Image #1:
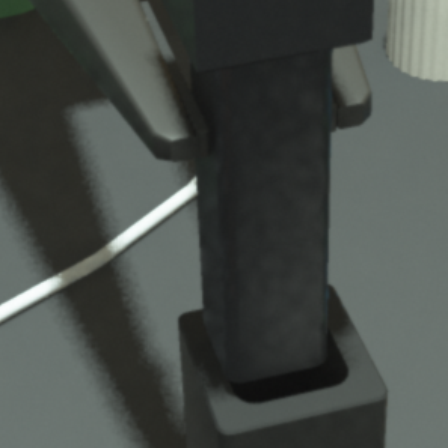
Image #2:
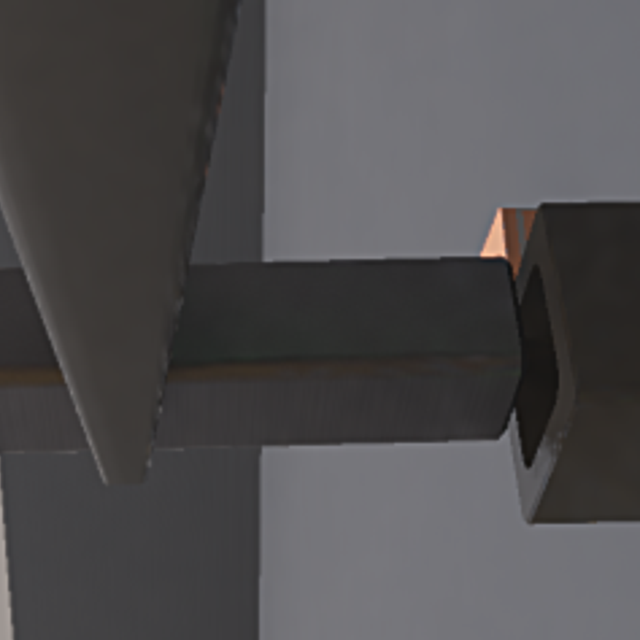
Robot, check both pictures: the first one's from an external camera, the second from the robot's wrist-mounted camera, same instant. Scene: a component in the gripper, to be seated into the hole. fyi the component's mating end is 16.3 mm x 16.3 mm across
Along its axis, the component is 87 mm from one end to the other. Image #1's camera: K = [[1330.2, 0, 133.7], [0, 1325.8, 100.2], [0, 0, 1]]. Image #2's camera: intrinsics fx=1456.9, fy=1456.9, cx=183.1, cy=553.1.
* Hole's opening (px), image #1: x=278, y=352
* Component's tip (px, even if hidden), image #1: x=263, y=341
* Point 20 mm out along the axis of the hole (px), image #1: x=277, y=258
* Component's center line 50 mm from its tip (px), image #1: x=259, y=80
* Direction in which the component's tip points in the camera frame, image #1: [0.07, 0.82, 0.57]
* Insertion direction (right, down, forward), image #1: [0.07, 0.82, 0.57]
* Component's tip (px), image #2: x=507, y=349
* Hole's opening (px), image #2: x=531, y=368
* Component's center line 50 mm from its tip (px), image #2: x=68, y=360
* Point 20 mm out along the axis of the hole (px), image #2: x=355, y=372
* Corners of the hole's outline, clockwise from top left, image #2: x=537, y=250, x=562, y=387, x=526, y=480, x=505, y=351
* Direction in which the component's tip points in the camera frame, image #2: [1.00, -0.03, 0.01]
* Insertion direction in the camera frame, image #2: [1.00, -0.02, 0.01]
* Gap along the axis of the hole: 2.5 mm
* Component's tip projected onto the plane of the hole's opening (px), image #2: x=529, y=349
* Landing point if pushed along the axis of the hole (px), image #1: x=264, y=352
